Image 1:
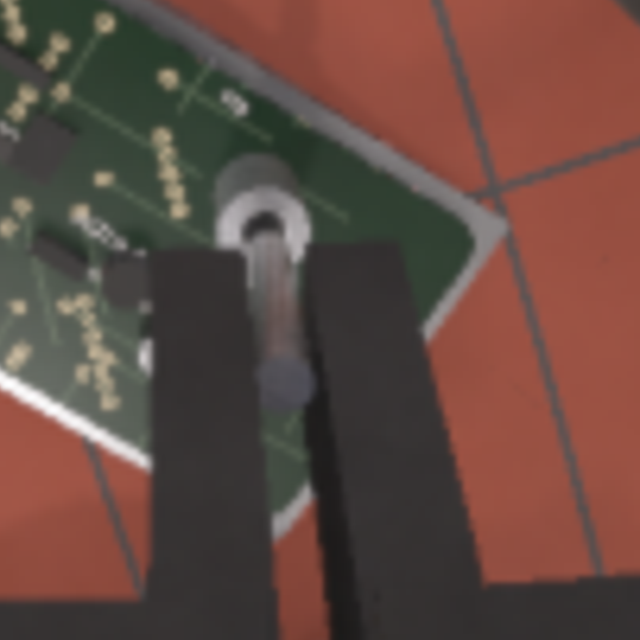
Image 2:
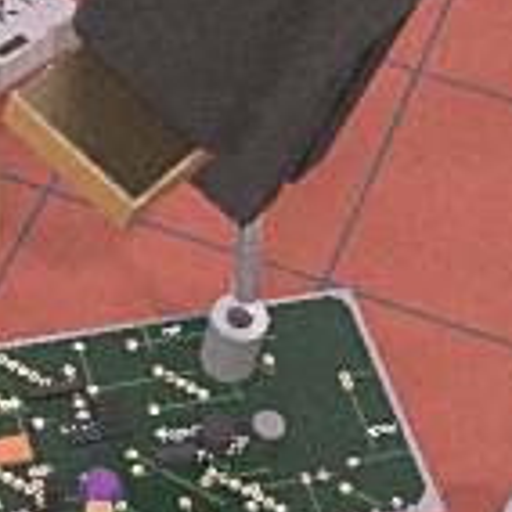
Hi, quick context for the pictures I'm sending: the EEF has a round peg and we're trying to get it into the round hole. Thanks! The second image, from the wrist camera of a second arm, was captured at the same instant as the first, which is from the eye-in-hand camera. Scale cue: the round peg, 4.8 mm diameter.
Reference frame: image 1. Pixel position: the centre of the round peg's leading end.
[267, 253]
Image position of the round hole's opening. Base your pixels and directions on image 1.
[263, 232]
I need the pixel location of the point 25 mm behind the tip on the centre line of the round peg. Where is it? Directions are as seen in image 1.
[274, 306]
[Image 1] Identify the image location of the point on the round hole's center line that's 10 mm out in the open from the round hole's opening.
[269, 264]
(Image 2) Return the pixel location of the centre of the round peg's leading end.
[246, 294]
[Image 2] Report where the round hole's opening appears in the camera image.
[239, 317]
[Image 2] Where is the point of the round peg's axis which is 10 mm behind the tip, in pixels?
[247, 257]
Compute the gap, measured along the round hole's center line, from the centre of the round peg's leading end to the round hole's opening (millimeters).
6.8
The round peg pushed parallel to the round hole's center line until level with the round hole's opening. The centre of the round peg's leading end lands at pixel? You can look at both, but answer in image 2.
[240, 317]
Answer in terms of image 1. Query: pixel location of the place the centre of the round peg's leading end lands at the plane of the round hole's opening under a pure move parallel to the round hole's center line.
[263, 232]
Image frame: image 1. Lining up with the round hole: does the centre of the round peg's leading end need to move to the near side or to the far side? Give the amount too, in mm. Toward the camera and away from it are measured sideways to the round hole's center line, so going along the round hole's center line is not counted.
0.0 mm
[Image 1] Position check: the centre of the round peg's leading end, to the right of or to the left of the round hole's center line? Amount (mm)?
0.0 mm
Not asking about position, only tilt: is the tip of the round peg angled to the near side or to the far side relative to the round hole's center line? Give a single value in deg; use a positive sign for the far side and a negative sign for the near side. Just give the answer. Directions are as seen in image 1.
9.4
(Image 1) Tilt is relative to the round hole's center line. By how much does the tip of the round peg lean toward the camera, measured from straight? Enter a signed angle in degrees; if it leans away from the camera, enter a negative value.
-9.4°
